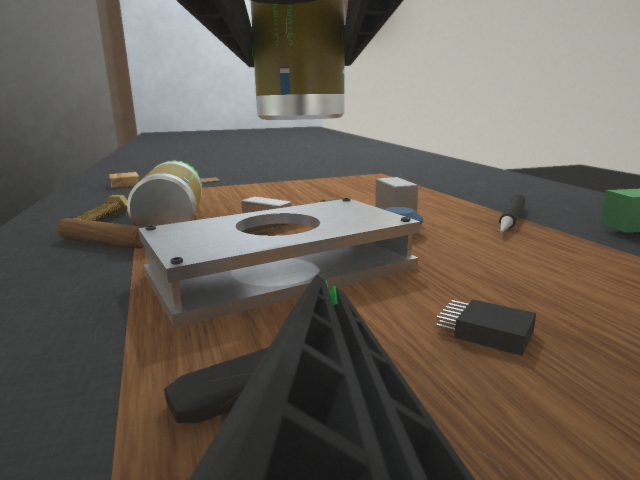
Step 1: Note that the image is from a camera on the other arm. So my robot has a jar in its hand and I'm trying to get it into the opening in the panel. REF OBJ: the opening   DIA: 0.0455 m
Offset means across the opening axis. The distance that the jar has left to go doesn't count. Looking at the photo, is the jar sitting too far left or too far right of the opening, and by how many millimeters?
Too far right, 14.1 mm
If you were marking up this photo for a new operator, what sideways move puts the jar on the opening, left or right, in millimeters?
Left, 14.1 mm
